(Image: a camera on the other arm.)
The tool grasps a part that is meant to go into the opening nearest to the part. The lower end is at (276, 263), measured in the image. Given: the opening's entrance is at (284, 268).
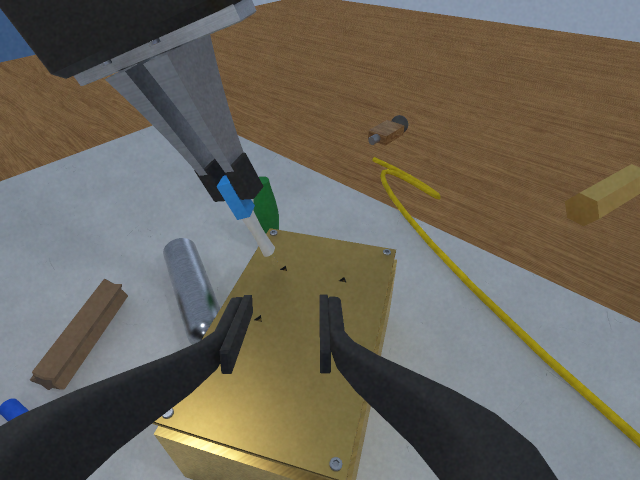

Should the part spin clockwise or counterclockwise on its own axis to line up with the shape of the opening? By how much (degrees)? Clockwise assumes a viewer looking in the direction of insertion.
Unclear from this view: probably between 36° clockwise and 19° counterclockwise. I'd look again from closer, or from another side.
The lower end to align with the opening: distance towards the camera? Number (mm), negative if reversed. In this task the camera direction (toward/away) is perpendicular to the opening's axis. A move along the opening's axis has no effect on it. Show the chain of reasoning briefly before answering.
Lower end at (276, 263), opening at (284, 268)
Gap along the axis ≈ 4.5 mm
Pushed straight in, it lands at (277, 268)
Its miss has a component of 1.0 px away from the camera
Scale that way ≈ 1.09 px/mm
Offset = 1.0 / 1.09 = 0.9 mm
Answer: +0.9
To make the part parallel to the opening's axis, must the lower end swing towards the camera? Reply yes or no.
No
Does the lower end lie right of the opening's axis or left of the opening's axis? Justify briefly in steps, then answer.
Lower end at (276, 263), opening at (284, 268)
Gap along the axis ≈ 4.5 mm
Pushed straight in, it lands at (277, 268)
Its miss has a component of 6.8 px left
Scale that way ≈ 1.57 px/mm
Offset = 6.8 / 1.57 = 4.3 mm
Answer: Left
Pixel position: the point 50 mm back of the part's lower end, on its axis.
(238, 200)
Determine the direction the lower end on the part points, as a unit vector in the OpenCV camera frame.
[0.36, 0.73, 0.58]
